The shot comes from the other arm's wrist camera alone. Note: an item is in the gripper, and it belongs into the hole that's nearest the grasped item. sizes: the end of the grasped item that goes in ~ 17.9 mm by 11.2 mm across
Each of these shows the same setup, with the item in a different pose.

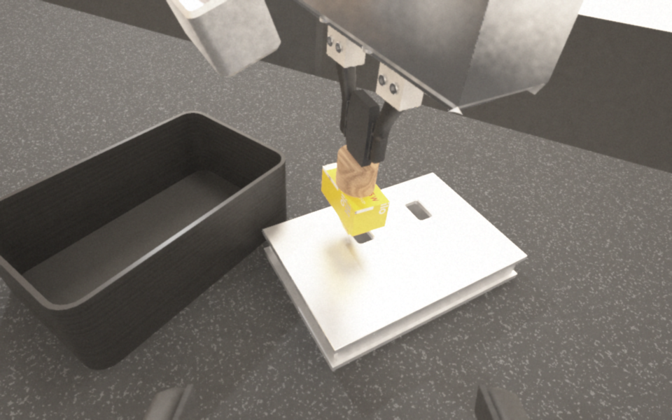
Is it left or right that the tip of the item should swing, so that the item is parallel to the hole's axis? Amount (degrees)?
Right, 0.2 degrees
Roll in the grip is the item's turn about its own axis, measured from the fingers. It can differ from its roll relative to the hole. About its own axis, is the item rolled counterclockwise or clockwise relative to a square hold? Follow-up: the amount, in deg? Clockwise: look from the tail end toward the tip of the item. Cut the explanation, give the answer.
Clockwise, 4.9 degrees
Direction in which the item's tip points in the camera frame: [-0.07, 0.73, 0.68]

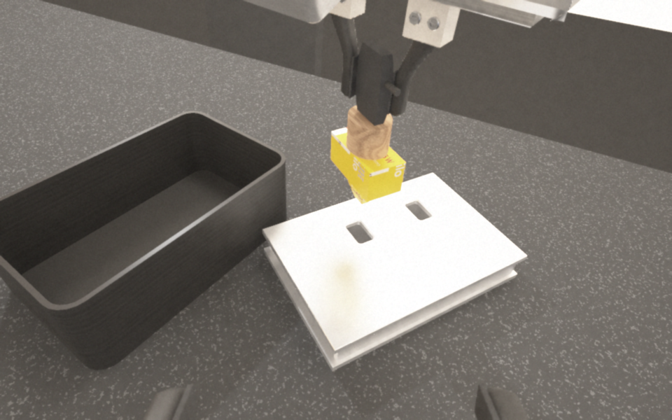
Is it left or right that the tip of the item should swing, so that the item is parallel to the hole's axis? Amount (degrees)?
Left, 1.8 degrees
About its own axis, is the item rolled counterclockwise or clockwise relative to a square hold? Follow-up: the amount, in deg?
Clockwise, 25.9 degrees
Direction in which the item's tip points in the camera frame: [-0.03, 0.73, 0.68]

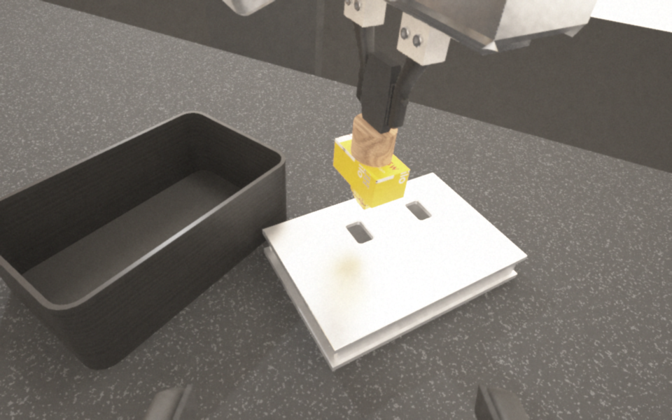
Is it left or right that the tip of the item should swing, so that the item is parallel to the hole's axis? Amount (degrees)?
0.0 degrees
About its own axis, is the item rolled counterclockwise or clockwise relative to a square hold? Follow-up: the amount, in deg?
0.0 degrees
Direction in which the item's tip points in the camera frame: [-0.07, 0.73, 0.68]

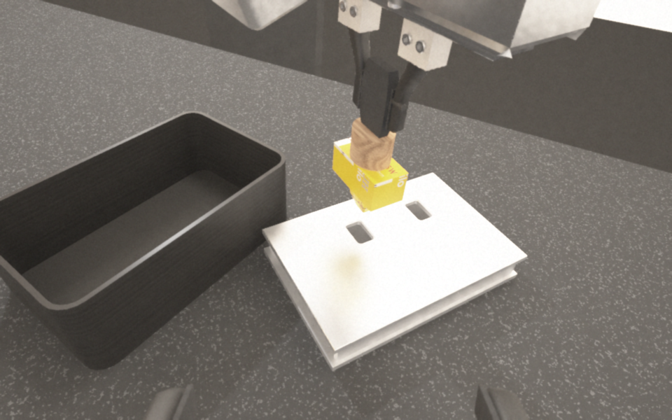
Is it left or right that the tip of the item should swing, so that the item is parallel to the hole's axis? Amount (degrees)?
Left, 0.4 degrees
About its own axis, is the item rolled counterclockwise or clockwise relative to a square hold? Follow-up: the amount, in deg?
Clockwise, 5.0 degrees
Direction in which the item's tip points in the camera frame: [-0.06, 0.73, 0.68]

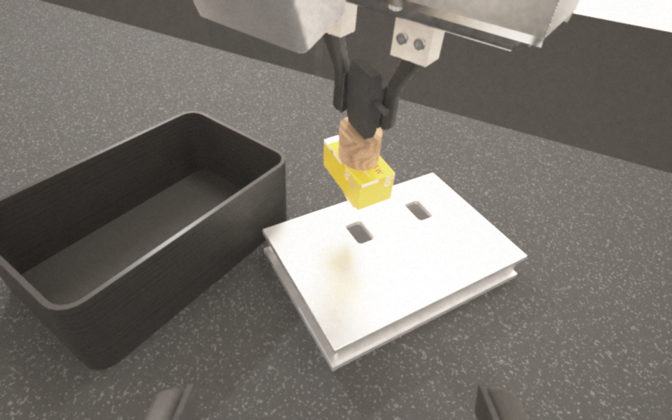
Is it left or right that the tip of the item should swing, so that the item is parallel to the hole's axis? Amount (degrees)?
Left, 1.3 degrees
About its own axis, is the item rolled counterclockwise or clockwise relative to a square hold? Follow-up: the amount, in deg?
Clockwise, 26.0 degrees
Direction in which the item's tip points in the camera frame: [-0.03, 0.68, 0.74]

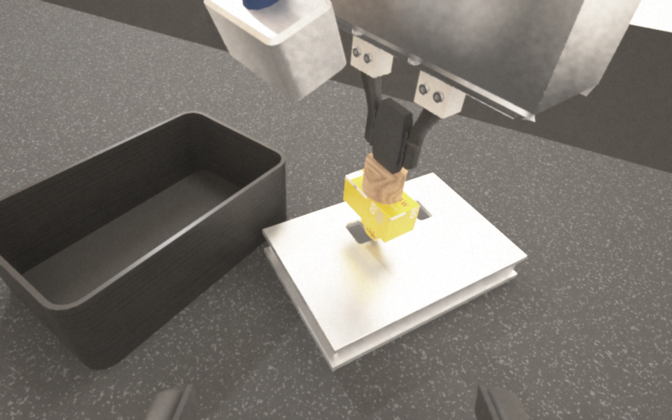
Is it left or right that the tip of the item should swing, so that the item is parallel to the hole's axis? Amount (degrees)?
0.0 degrees
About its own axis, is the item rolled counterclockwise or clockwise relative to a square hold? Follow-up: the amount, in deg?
Clockwise, 5.3 degrees
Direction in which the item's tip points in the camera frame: [-0.07, 0.73, 0.68]

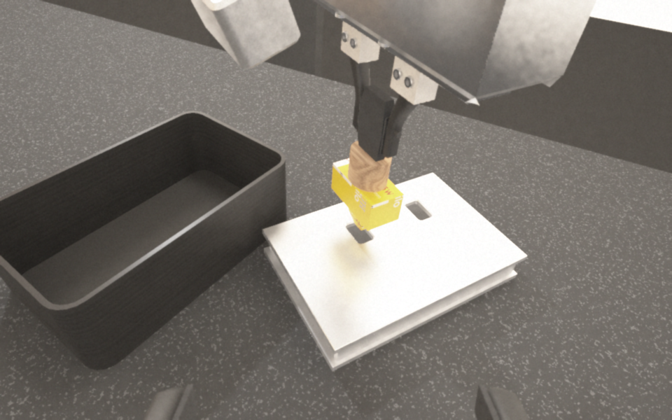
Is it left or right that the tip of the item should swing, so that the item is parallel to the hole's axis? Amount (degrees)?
Left, 0.3 degrees
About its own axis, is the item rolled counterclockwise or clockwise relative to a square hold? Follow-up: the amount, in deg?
0.0 degrees
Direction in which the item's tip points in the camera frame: [-0.06, 0.73, 0.68]

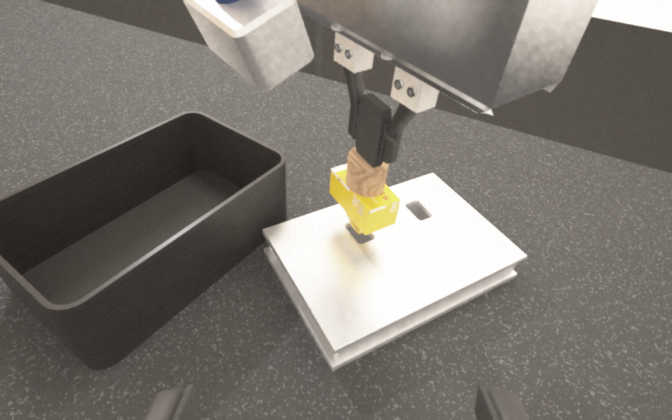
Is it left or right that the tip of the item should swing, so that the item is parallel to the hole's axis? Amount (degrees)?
Right, 0.1 degrees
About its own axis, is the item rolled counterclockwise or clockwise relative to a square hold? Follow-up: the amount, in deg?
Clockwise, 6.3 degrees
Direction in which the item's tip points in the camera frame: [-0.07, 0.73, 0.68]
